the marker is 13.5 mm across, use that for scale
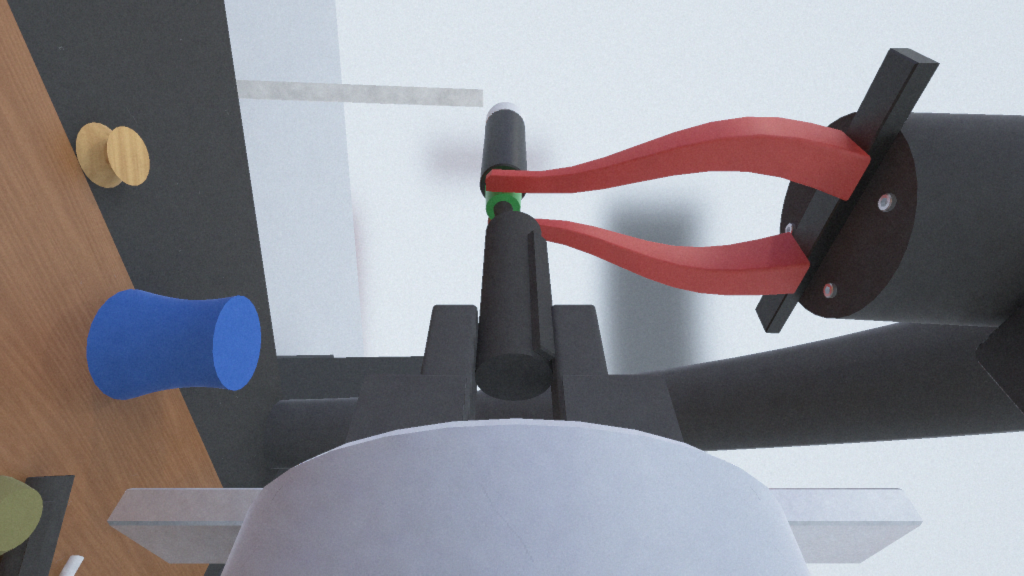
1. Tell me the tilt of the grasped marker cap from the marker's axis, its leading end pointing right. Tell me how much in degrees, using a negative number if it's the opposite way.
0

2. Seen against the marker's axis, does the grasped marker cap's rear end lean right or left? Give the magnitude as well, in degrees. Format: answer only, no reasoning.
0°

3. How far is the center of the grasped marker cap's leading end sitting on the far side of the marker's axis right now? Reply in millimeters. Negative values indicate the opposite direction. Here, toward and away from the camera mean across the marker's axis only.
-0.1

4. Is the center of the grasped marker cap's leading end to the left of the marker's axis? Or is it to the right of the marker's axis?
Right

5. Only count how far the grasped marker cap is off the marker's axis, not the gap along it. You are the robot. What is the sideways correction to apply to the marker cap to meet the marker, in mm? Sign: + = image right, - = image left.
-3.5 mm
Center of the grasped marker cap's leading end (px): (513, 234)
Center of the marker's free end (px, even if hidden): (502, 226)
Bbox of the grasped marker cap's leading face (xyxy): [485, 210, 541, 256]
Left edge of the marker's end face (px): (496, 226)
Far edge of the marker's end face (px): (502, 231)
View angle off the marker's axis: 35°
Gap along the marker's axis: 4.4 mm
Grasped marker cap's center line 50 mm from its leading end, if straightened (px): (513, 355)
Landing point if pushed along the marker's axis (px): (513, 226)
